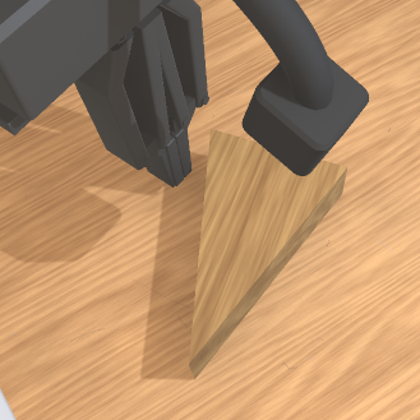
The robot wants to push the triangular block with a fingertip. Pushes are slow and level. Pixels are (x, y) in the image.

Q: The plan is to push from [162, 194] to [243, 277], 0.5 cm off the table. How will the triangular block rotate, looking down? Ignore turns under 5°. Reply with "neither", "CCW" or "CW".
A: CCW
